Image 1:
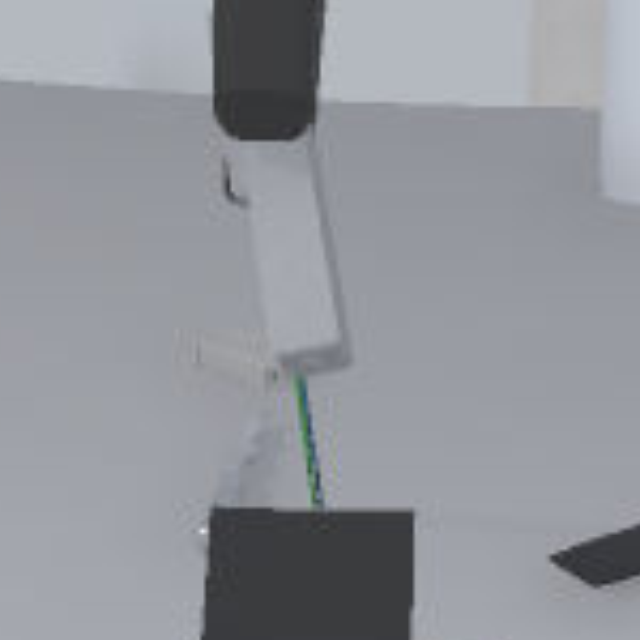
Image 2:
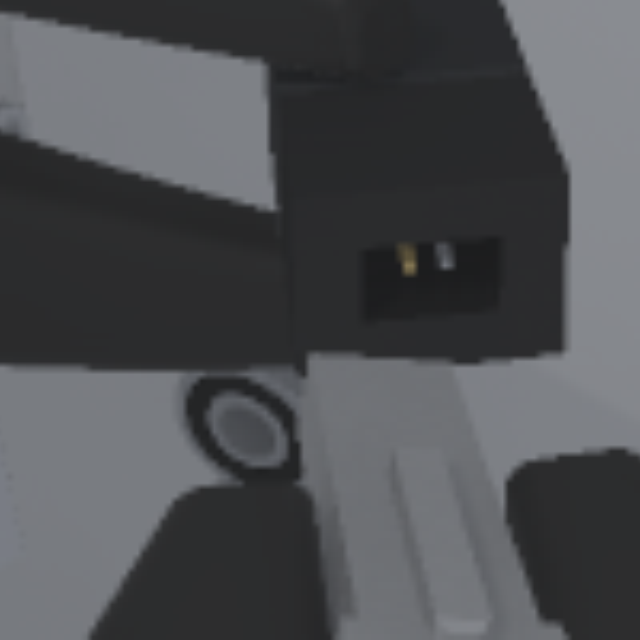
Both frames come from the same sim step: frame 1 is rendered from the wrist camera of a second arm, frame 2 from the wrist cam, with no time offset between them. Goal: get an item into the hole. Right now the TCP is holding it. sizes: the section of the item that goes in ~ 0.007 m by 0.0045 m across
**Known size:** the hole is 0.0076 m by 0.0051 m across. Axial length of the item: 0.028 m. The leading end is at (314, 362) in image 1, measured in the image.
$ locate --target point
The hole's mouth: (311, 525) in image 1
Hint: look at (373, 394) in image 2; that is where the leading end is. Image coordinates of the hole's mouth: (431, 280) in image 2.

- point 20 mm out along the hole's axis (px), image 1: (321, 252)
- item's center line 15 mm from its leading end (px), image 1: (282, 161)
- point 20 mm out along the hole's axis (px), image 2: (486, 504)
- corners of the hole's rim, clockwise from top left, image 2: (361, 248), (501, 236), (500, 310), (362, 322)
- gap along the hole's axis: 1.1 cm
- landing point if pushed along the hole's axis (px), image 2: (353, 283)
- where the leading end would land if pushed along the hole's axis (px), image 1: (308, 516)

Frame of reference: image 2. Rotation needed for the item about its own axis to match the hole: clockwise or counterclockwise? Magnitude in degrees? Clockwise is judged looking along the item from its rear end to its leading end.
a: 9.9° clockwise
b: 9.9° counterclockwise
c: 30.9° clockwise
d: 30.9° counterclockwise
b

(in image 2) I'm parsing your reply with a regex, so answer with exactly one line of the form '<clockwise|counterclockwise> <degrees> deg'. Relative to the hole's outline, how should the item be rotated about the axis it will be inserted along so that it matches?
counterclockwise 9.9 deg

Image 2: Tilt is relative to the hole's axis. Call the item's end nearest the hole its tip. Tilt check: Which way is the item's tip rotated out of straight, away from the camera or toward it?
The tip is rotated 10.2° away from the camera.

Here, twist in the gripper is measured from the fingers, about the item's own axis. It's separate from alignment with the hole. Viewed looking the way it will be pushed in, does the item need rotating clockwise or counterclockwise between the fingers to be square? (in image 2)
counterclockwise

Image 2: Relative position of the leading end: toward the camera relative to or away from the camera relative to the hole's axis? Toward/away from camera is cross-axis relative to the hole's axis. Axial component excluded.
toward
